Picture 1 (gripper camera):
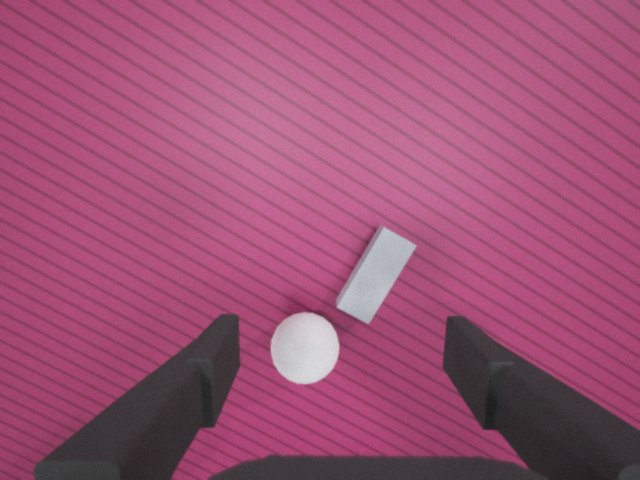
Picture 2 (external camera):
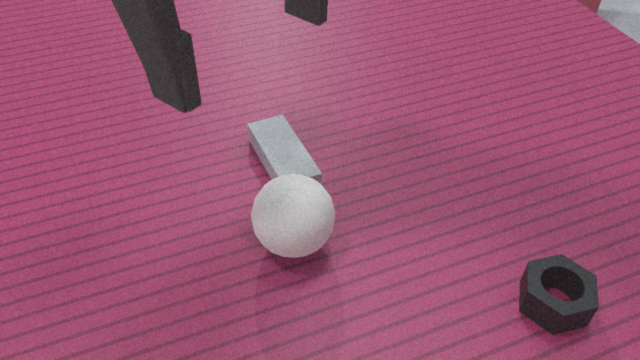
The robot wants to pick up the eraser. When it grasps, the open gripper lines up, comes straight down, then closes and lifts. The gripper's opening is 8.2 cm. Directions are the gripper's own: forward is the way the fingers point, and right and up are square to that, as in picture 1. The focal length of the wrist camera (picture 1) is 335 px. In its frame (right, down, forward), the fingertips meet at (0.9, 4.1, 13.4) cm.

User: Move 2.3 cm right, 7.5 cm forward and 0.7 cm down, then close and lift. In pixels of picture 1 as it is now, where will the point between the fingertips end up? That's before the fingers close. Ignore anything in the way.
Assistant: (370, 294)

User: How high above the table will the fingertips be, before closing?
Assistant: 1.8 cm

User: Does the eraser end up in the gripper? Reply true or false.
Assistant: false
